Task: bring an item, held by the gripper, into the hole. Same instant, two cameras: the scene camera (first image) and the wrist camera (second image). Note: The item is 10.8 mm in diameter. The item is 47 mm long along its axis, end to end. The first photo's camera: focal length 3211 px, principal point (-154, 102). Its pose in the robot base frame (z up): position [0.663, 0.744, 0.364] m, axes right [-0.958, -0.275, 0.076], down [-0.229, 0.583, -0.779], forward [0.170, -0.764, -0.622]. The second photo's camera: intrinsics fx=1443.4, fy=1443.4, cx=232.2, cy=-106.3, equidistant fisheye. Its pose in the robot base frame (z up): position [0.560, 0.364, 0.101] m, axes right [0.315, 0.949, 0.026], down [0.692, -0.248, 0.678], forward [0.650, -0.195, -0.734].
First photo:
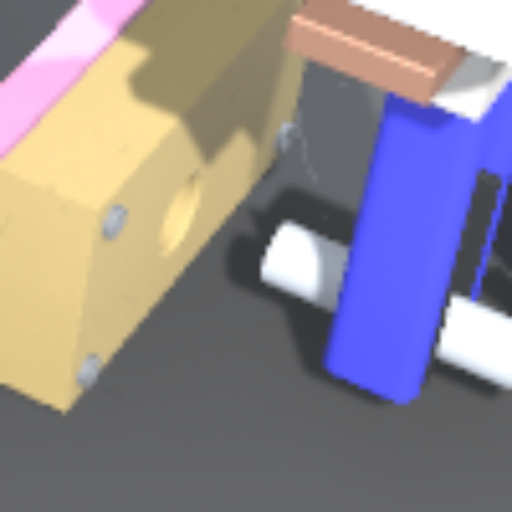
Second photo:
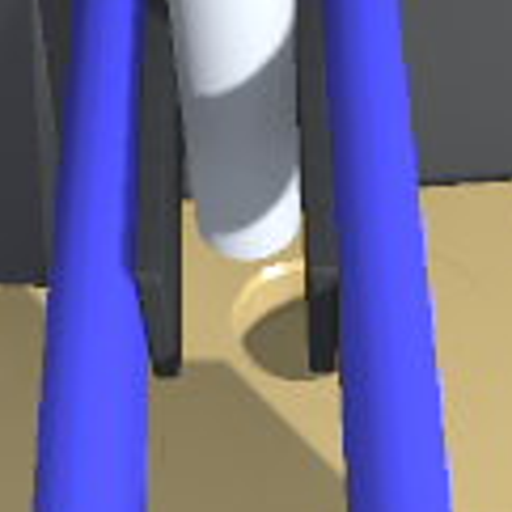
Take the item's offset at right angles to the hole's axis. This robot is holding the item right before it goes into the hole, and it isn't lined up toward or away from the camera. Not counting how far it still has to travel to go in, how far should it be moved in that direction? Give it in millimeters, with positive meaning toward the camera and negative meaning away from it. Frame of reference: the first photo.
+6 mm
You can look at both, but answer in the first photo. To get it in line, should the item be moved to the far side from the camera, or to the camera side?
To the camera side, 6 mm.
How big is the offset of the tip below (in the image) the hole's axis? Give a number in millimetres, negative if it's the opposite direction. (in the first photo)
-1
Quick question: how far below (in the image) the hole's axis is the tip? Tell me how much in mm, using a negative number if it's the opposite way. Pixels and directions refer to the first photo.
-1
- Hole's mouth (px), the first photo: (180, 214)
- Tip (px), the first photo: (275, 251)
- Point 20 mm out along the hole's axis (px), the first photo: (288, 261)
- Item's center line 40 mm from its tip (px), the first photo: (496, 347)
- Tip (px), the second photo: (247, 216)
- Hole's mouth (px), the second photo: (301, 319)
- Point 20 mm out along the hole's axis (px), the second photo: (298, 219)
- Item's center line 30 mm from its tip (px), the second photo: (232, 23)
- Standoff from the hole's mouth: 16 mm
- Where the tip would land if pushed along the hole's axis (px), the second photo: (254, 295)
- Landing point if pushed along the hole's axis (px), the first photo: (191, 214)
